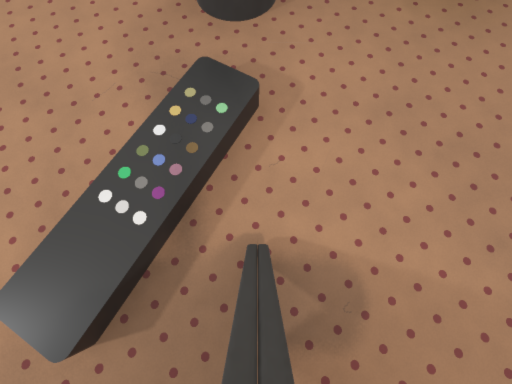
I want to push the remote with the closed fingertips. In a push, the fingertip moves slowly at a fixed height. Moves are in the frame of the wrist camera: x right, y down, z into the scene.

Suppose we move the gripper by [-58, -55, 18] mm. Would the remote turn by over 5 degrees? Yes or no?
Yes
